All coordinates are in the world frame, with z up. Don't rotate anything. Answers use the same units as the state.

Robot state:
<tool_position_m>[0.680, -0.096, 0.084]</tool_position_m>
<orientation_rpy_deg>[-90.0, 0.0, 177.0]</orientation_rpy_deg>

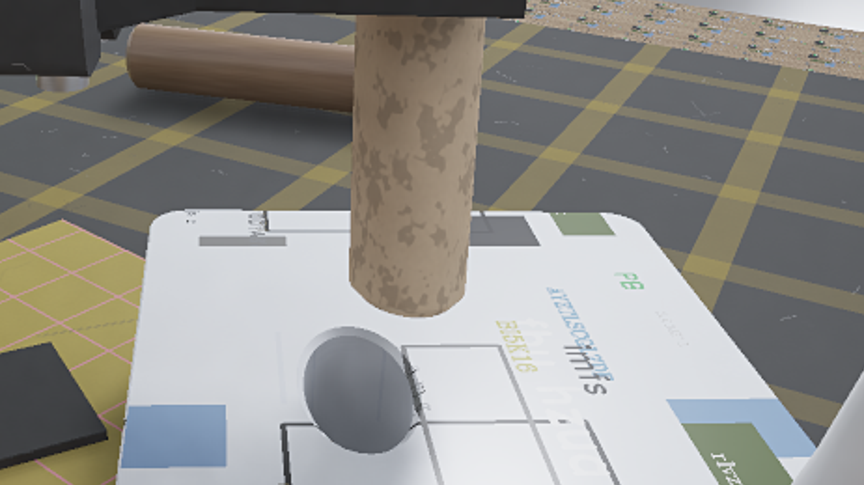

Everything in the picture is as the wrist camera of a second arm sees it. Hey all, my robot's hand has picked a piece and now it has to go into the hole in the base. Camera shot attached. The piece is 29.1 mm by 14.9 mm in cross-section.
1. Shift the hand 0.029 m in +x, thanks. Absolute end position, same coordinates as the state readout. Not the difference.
[0.709, -0.096, 0.084]

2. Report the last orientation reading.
[-90.0, 0.0, 177.0]

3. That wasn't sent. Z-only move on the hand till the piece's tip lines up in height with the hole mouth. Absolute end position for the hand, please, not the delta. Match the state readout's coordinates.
[0.680, -0.096, 0.070]
